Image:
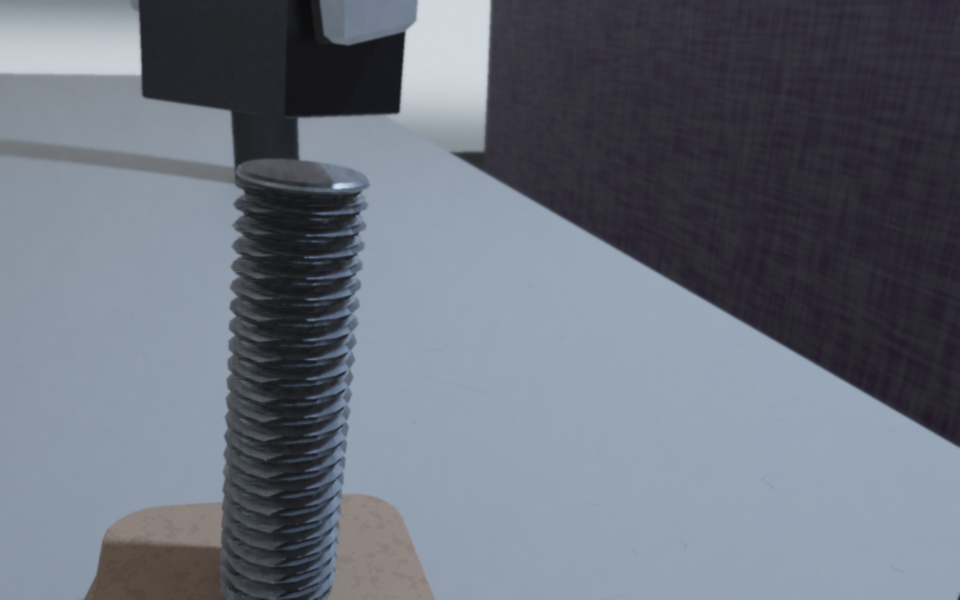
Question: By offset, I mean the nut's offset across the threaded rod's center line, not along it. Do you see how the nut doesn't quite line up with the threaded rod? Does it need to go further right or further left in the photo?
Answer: It needs to go further right.

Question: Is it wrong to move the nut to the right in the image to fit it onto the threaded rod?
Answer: No

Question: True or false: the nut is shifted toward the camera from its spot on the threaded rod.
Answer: True

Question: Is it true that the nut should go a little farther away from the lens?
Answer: Yes

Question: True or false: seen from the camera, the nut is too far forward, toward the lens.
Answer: True

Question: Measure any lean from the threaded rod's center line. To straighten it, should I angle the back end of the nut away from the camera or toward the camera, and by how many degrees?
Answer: Away from the camera, 2.3 degrees

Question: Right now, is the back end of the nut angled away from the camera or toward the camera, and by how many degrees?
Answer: Toward the camera, 2.3 degrees

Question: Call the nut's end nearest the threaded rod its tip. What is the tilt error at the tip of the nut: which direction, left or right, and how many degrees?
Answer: Right, 1.7°

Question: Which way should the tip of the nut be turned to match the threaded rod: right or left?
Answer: Left

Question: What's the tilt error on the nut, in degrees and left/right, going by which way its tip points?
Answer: 1.7° right
